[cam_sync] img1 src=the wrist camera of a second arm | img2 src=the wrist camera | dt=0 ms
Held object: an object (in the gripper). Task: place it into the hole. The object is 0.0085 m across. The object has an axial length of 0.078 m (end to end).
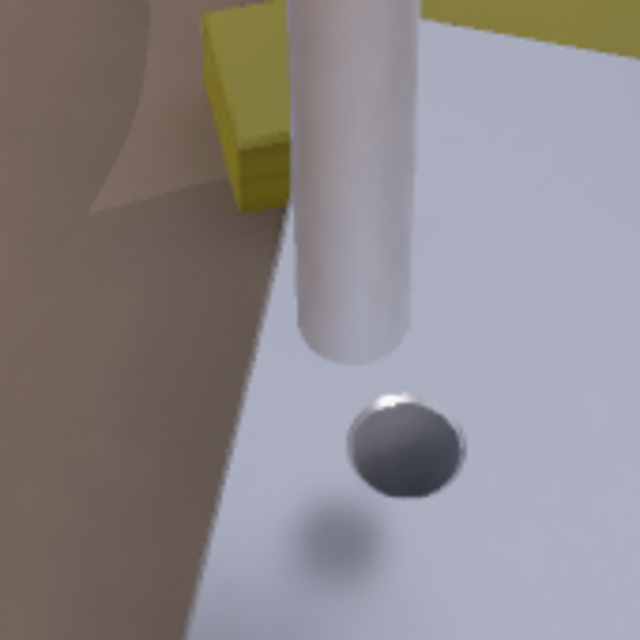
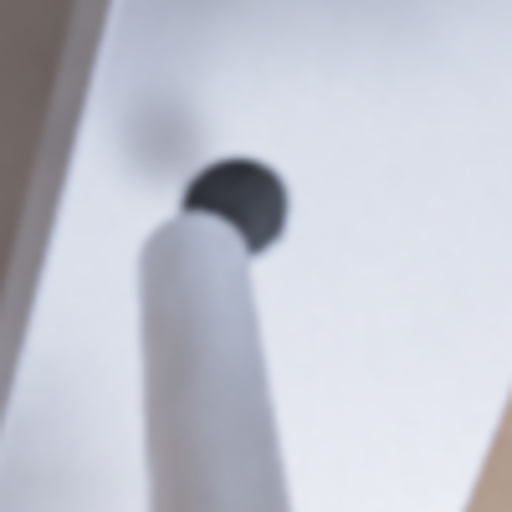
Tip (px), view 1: (353, 316)
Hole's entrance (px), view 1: (406, 446)
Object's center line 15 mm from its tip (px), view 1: (353, 174)
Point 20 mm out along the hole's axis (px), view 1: (423, 279)
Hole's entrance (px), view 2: (235, 212)
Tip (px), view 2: (192, 266)
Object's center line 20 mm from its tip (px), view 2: (204, 379)
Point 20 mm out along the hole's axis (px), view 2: (263, 307)
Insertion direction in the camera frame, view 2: [-0.02, -0.52, 0.85]
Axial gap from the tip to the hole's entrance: 0.015 m
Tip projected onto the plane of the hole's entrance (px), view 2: (177, 199)
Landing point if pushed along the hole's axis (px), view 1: (346, 436)
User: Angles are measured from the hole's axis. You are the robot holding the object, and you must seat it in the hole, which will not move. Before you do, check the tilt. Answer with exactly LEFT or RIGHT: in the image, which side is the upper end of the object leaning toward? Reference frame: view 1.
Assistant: LEFT
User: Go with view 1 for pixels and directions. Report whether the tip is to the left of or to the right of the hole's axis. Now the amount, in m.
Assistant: 0.005 m left
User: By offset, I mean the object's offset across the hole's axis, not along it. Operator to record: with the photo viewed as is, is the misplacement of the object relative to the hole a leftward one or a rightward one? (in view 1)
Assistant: Leftward
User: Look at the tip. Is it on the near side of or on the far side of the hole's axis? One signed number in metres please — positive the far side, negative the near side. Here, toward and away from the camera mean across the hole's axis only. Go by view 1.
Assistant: 0.000
